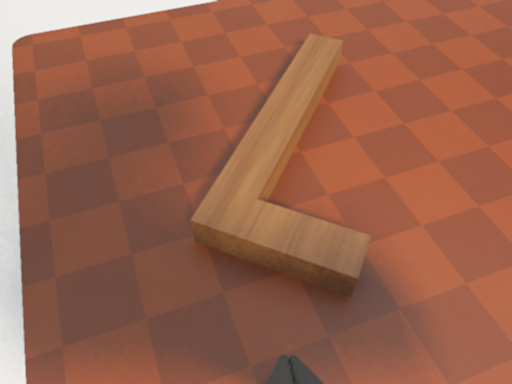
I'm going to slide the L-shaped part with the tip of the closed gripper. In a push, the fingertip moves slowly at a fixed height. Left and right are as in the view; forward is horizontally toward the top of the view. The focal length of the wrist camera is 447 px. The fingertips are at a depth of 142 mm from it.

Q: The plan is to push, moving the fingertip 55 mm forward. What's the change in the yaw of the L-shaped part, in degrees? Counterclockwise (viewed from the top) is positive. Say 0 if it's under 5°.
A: 0

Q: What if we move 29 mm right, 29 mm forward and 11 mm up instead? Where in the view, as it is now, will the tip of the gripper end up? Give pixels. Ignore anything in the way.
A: (372, 280)
